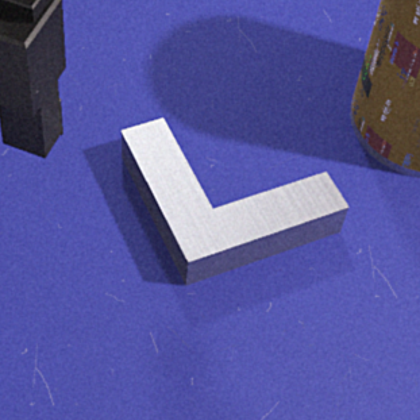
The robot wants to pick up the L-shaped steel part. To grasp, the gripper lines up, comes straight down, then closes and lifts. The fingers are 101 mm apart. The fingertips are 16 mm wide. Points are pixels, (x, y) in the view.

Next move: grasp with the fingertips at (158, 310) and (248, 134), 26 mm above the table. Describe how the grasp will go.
The fingers miss it, and close on air.
